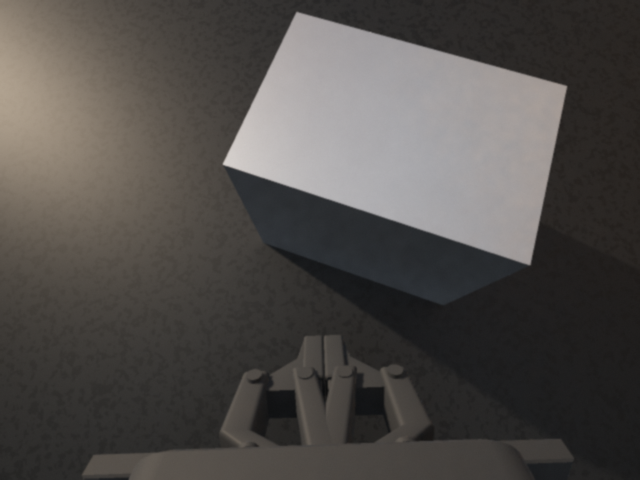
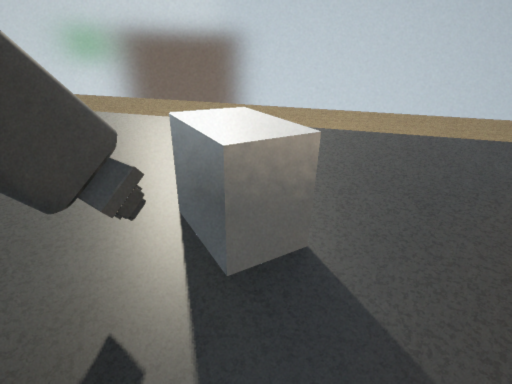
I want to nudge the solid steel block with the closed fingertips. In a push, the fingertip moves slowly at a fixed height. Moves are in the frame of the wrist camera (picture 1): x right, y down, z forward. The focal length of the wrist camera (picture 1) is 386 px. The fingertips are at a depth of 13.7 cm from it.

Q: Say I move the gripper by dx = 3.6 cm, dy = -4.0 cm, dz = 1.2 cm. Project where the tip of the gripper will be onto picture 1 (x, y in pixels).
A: [417, 238]

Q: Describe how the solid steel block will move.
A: It slides, and turns counterclockwise by about 20° (seen from above).

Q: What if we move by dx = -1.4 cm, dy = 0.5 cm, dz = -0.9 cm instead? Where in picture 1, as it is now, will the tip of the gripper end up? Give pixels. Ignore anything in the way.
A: [281, 374]

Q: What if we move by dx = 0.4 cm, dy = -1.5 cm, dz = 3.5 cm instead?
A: [332, 295]
